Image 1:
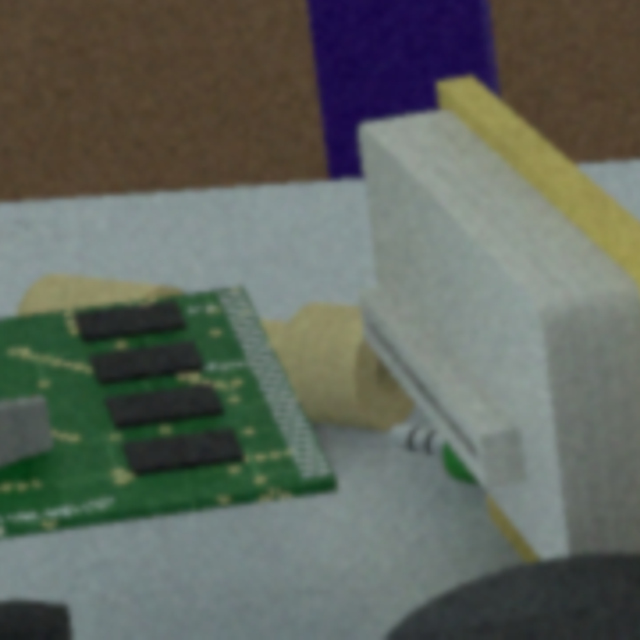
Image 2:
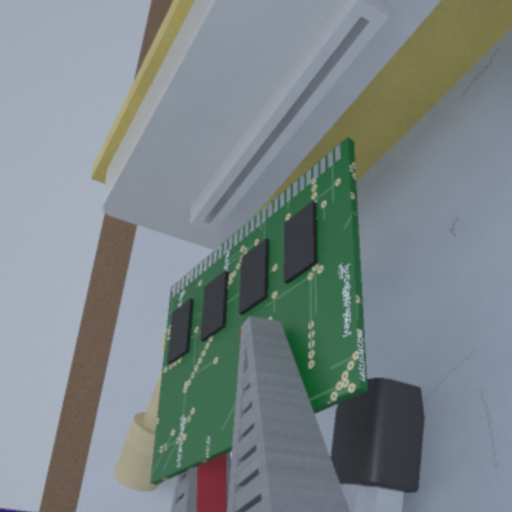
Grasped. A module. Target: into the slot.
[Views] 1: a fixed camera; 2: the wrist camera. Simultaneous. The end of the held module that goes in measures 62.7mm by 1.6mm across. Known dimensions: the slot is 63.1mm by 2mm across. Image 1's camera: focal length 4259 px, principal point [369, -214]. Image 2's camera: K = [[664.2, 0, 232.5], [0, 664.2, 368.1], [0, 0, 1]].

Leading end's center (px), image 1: [288, 383]
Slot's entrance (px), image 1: [418, 383]
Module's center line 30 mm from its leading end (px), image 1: [58, 414]
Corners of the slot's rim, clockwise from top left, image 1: [364, 312], [475, 446], [477, 462], [366, 327]
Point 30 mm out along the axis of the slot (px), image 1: [187, 426]
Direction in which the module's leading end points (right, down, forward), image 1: [0.98, -0.11, 0.19]
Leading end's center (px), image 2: [248, 224]
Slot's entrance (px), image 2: [272, 138]
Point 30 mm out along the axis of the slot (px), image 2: [276, 252]
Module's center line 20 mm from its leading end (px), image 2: [244, 301]
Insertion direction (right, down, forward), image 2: [0.00, -0.89, 0.46]
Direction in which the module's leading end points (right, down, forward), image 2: [0.04, -0.89, 0.46]
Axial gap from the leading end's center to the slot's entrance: 15 mm
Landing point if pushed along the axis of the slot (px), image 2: [247, 174]
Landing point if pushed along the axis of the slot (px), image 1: [398, 363]
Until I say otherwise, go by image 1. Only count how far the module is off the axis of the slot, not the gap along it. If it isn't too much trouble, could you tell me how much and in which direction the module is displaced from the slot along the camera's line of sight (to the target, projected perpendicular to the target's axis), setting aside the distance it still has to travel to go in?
11 mm away from the camera
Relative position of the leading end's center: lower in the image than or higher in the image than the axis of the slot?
Higher
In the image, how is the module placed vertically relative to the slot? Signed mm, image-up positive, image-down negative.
+3 mm
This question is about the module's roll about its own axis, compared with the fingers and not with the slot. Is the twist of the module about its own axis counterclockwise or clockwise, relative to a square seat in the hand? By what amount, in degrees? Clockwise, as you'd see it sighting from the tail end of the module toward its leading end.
Clockwise, 16°
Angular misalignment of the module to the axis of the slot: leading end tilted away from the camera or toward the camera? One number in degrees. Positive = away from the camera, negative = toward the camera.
0
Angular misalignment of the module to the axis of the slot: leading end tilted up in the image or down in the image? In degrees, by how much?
Down, 3°
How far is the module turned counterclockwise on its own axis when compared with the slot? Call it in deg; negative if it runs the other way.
-7
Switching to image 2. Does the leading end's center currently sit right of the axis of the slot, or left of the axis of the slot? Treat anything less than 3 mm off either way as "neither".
Left
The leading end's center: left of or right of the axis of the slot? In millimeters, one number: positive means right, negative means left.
-6
